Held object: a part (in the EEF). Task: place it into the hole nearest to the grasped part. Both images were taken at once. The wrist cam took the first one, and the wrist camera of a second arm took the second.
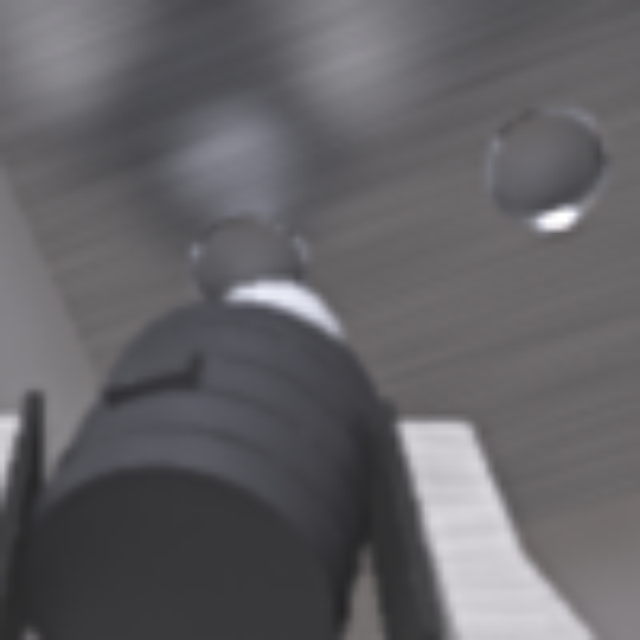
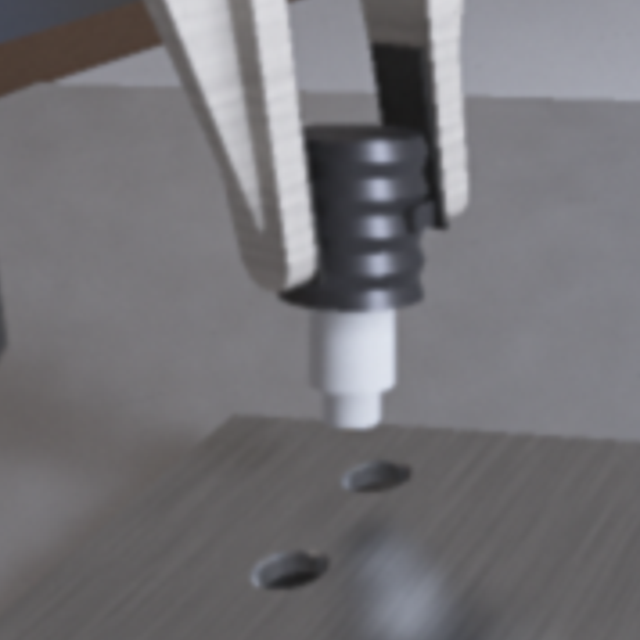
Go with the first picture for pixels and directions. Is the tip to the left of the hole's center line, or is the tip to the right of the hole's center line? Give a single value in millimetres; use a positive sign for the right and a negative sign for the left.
2.5
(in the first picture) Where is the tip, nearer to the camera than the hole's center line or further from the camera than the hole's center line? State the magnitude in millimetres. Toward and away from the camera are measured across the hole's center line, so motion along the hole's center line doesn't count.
Further, 1.4 mm
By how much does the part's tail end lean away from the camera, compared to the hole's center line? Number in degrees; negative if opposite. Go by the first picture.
-1.7
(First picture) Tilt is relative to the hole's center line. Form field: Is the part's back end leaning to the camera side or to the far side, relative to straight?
The back end leans 1.7° to the camera side.
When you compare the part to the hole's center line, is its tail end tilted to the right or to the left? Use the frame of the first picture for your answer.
Left
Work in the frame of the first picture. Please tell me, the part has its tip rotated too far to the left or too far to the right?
Too far to the right.
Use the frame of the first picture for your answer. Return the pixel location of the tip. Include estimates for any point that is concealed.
(281, 329)
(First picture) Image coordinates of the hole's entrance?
(249, 271)
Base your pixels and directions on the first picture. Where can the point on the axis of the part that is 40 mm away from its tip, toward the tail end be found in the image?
(188, 568)
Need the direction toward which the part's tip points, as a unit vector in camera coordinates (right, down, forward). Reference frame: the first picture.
[0.22, -0.46, 0.86]
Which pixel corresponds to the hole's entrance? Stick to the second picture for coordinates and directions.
(377, 476)
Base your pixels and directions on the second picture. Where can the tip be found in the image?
(350, 420)
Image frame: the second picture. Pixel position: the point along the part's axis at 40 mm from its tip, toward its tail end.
(352, 163)
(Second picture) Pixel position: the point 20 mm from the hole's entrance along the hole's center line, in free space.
(358, 359)
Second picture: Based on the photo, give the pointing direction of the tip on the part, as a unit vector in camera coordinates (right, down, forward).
[-0.03, 0.98, 0.21]
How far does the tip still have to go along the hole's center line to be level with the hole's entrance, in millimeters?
10.5 mm
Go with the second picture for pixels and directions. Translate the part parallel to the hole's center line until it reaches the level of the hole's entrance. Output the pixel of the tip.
(360, 481)
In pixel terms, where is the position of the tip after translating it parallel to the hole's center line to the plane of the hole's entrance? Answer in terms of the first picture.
(276, 282)
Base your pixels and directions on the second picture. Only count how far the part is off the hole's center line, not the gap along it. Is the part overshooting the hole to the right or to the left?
left
